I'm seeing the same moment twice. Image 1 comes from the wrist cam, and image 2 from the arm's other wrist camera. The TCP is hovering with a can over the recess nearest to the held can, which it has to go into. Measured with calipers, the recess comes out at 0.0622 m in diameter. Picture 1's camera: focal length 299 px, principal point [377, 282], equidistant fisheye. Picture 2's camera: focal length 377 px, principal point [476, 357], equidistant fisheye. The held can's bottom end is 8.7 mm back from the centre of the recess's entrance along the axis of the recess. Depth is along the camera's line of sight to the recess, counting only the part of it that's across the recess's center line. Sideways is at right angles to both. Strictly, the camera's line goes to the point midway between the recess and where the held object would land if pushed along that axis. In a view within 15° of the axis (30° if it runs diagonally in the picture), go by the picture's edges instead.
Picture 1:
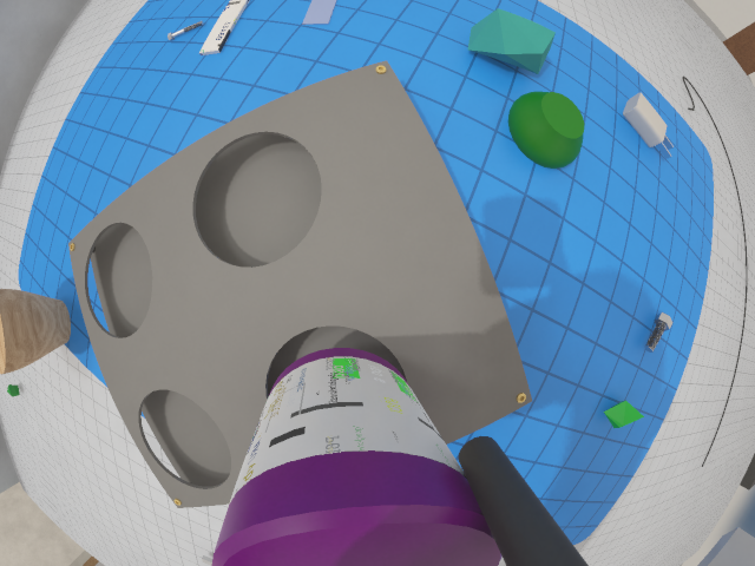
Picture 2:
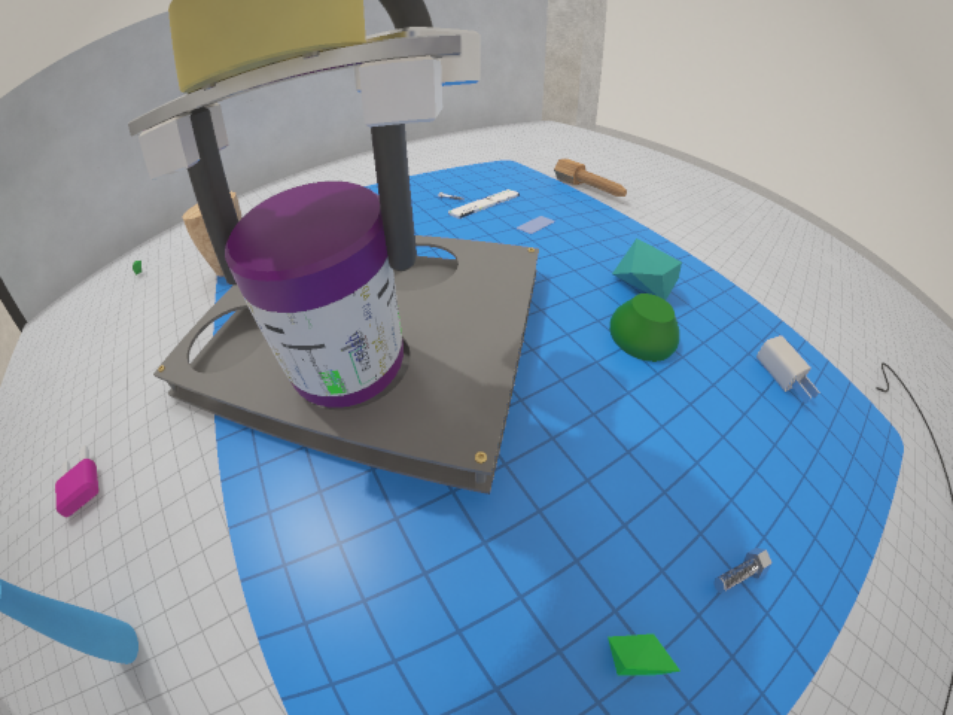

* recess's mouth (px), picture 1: [335, 397]
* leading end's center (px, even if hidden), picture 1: [341, 414]
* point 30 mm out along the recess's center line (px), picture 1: [325, 430]
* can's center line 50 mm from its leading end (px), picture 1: [351, 505]
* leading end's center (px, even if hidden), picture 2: [344, 356]
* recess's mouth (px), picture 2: [350, 361]
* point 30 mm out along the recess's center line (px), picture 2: [336, 315]
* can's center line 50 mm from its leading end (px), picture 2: [319, 279]
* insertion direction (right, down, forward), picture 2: [0.00, 0.70, 0.71]
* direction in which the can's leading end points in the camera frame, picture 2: [-0.06, 0.59, 0.80]
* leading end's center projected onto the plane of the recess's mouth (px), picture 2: [349, 368]
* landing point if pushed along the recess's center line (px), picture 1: [343, 405]
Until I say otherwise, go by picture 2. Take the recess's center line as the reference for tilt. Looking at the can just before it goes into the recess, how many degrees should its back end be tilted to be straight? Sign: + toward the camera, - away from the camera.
-9°
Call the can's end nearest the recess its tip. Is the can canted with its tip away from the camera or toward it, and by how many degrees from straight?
Tip away from the camera, 9°
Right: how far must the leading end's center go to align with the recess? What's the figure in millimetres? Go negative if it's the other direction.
2.1
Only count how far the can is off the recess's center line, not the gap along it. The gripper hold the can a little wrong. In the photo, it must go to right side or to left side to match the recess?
Right side
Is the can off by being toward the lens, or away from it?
Toward the lens, 4.7 mm.
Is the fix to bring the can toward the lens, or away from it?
Away from the lens, 4.7 mm.
